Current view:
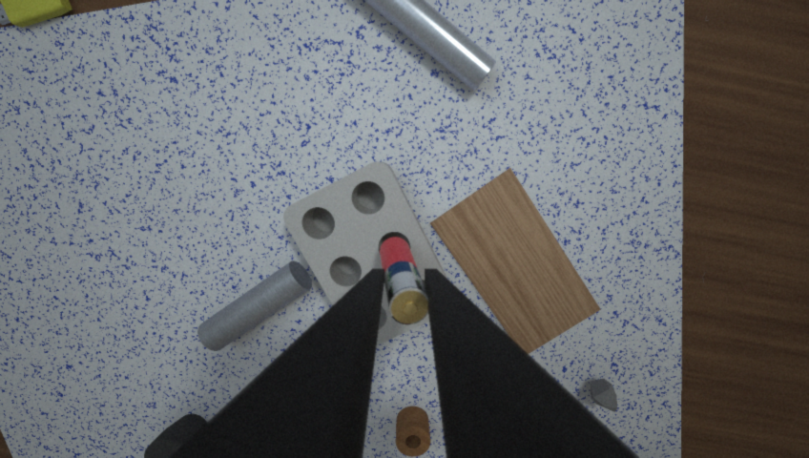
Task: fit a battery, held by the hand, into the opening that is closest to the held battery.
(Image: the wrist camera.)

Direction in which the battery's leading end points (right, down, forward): [-0.13, -0.33, 0.94]
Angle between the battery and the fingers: 11°
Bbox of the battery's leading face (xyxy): [379, 236, 409, 264]

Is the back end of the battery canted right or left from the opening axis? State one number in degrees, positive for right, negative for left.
8

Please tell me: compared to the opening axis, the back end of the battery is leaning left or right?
Right
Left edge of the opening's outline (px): (378, 247)

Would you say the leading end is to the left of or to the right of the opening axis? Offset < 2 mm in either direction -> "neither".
neither

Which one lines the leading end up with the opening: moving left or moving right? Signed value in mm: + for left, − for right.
0.4
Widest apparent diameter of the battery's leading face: 30 px
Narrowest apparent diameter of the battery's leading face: 27 px

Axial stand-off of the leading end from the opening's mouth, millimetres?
Can't tell exactly when looking along the axis: about 0 to 14 mm. A side view would help.
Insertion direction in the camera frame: [0.00, -0.20, 0.98]
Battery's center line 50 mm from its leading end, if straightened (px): (390, 289)
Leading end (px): (394, 250)
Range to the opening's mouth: 17.1 cm
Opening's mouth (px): (394, 247)
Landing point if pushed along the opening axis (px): (395, 247)

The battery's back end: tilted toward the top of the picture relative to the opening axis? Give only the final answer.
No

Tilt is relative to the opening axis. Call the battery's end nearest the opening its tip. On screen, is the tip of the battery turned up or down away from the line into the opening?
up
